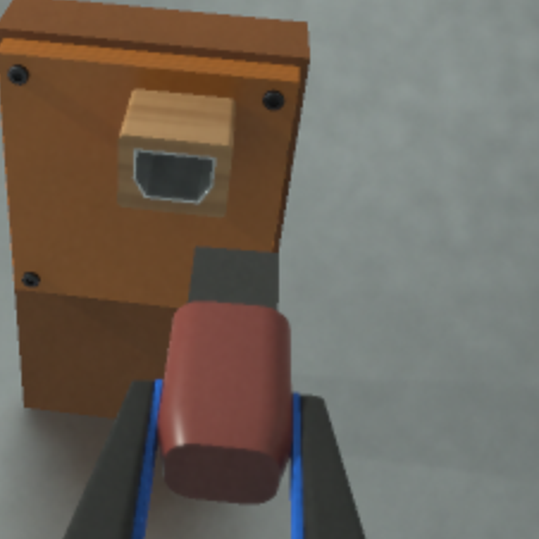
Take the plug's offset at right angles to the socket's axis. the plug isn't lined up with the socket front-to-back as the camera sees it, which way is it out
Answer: back, away from the camera
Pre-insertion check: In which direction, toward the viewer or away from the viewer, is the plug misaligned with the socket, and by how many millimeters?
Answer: Away from the viewer, 2.6 mm
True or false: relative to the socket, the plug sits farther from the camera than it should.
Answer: True
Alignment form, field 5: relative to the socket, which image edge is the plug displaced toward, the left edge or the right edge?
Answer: Right edge
